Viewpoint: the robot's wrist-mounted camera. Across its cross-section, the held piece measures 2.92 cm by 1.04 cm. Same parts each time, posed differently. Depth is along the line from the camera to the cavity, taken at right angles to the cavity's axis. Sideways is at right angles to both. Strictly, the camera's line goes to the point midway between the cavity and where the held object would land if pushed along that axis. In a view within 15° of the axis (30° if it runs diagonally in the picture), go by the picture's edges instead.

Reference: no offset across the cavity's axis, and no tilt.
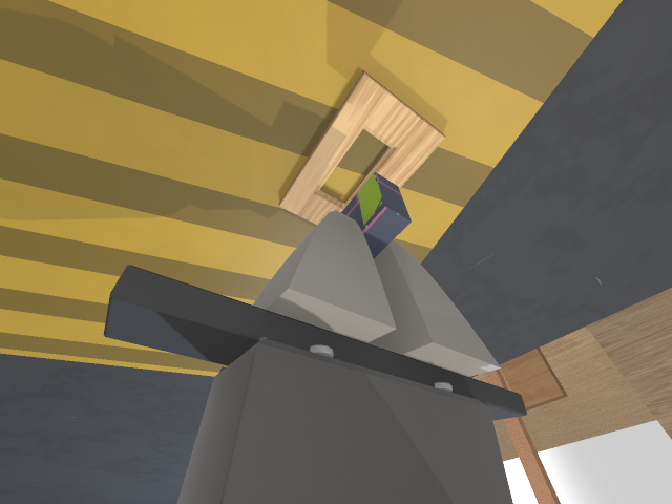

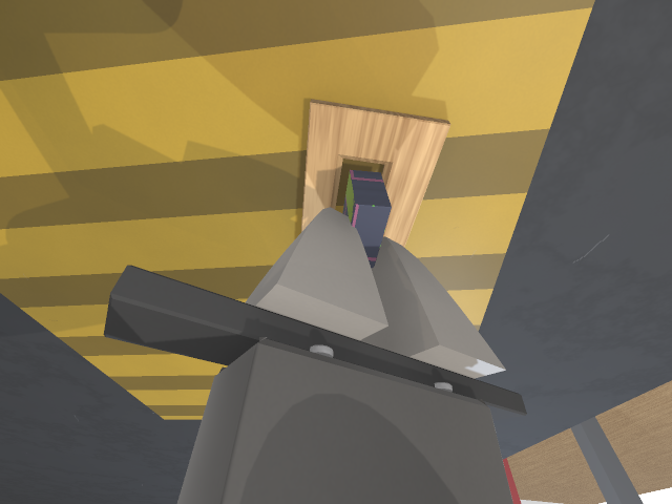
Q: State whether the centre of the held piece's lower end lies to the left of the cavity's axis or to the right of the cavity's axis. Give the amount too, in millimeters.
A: 0.8 mm right
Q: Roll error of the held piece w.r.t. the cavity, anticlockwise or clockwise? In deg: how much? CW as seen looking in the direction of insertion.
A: 1 deg anticlockwise
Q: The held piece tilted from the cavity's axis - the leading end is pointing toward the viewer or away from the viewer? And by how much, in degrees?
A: 1 deg toward
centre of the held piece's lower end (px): (357, 207)

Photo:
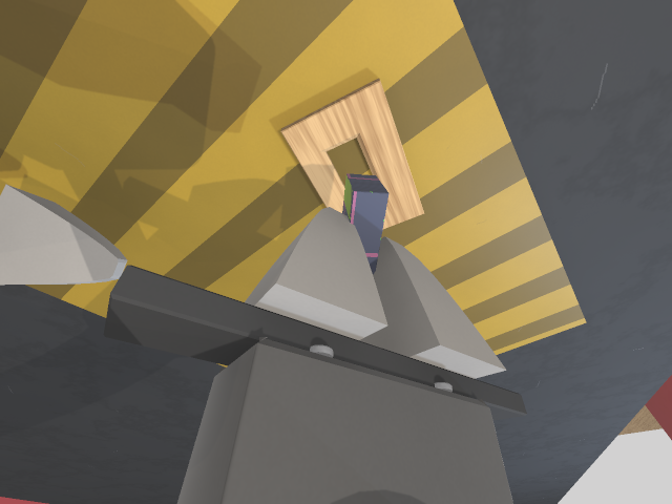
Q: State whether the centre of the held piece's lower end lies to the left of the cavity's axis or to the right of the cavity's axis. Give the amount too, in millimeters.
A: 2.6 mm left
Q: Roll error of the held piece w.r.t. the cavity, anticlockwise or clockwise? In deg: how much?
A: 31 deg clockwise
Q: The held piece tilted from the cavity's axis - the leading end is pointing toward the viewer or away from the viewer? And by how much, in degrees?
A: 14 deg away
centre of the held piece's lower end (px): (356, 214)

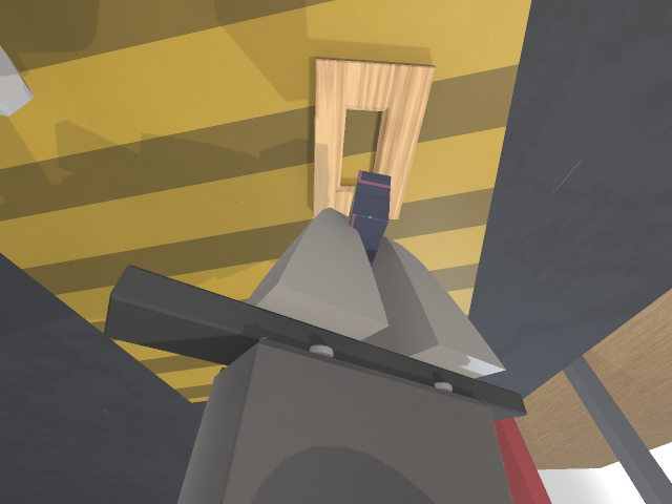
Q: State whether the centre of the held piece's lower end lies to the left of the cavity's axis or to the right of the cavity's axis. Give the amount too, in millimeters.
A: 2.2 mm left
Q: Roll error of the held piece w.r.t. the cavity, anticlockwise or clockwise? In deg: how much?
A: 4 deg clockwise
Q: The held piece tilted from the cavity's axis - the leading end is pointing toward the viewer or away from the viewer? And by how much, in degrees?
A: 6 deg toward
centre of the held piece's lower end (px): (365, 205)

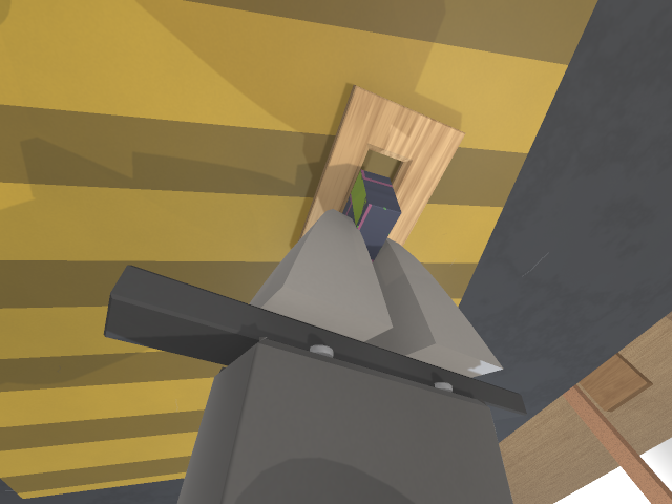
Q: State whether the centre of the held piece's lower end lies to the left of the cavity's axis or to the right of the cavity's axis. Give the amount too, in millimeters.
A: 4.6 mm left
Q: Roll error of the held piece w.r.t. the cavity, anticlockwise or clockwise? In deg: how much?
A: 3 deg anticlockwise
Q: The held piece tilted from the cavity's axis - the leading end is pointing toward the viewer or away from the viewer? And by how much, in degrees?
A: 5 deg toward
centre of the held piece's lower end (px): (359, 208)

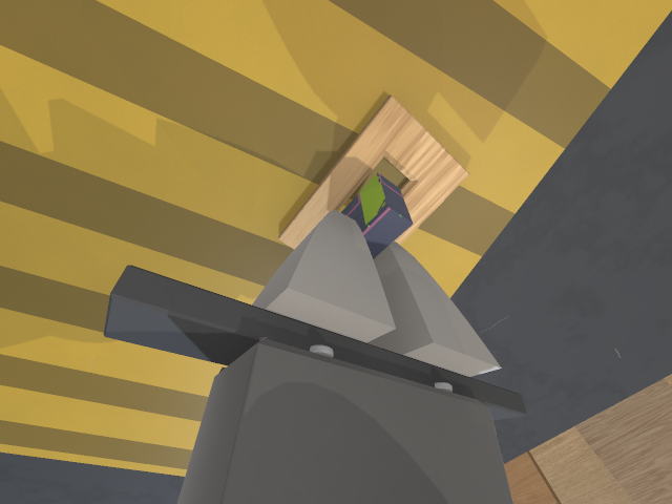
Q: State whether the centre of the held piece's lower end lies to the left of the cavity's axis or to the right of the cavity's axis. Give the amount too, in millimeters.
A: 3.5 mm left
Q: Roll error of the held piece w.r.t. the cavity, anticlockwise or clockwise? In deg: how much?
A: 3 deg anticlockwise
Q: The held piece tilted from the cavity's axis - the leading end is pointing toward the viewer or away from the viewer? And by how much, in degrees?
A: 12 deg toward
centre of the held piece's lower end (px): (360, 209)

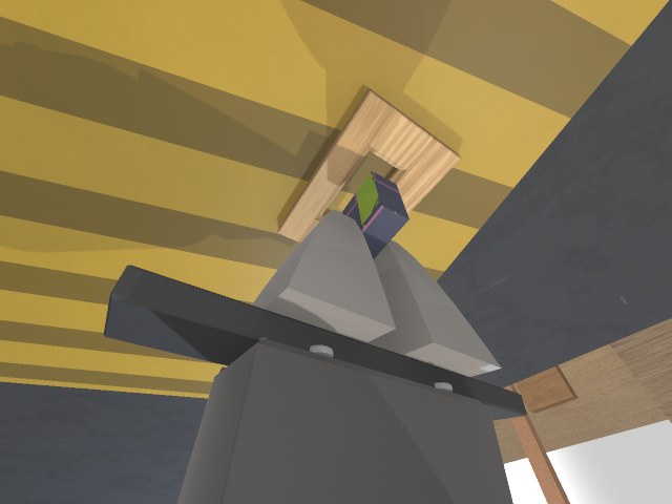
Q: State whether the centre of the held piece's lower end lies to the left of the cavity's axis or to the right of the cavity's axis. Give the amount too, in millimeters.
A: 0.4 mm left
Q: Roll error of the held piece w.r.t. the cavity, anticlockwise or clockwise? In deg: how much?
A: 3 deg anticlockwise
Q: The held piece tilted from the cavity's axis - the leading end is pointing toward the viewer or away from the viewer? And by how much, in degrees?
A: 0 deg
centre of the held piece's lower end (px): (360, 209)

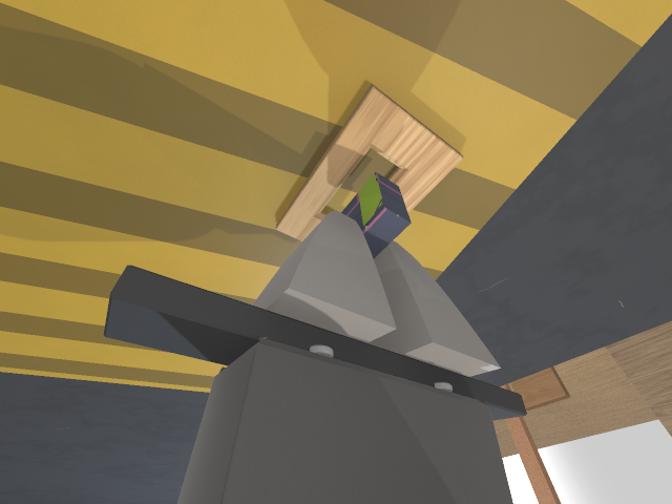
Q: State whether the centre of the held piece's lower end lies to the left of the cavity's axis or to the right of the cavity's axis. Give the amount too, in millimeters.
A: 0.0 mm
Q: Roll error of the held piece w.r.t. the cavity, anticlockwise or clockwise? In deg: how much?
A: 0 deg
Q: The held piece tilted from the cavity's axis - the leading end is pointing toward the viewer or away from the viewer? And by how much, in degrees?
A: 0 deg
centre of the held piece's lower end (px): (360, 209)
